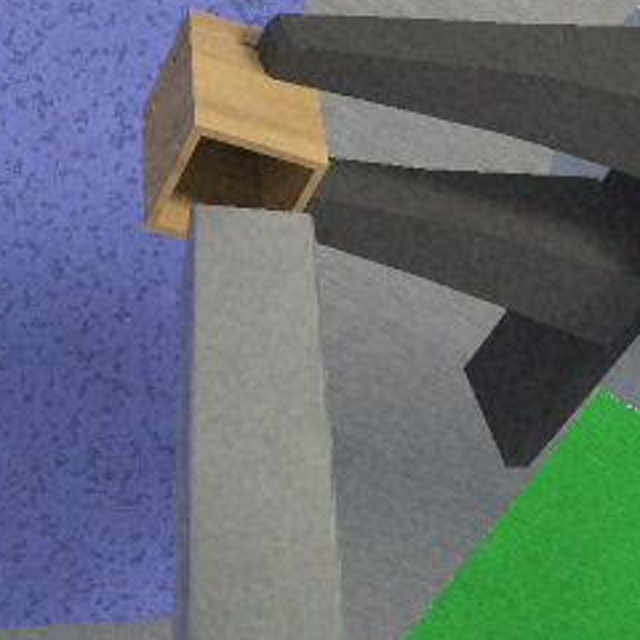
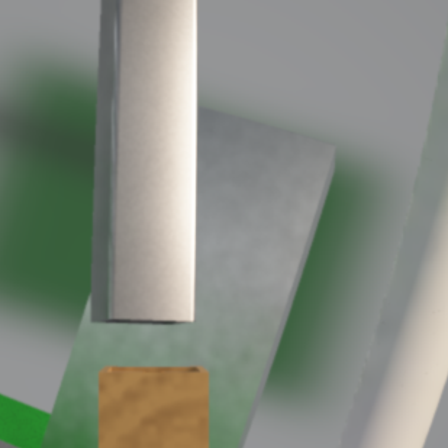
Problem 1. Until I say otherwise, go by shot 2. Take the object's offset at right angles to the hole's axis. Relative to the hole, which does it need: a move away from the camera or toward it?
away
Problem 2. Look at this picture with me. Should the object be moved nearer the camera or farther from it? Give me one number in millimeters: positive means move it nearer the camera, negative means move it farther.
-1.8 mm
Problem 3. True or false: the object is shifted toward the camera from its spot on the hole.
True
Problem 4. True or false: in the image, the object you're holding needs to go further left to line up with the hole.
False
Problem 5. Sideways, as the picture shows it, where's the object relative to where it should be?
Too far left
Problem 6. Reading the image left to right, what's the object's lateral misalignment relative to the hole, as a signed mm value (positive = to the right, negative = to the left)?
-2.1 mm
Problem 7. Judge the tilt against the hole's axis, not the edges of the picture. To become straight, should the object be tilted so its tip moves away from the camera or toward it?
It should be tilted so its tip moves away from the camera.
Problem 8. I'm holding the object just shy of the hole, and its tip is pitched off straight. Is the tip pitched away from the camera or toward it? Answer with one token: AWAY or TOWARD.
TOWARD
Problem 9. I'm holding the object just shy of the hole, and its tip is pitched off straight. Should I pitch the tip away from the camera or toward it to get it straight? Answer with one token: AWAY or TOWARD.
AWAY
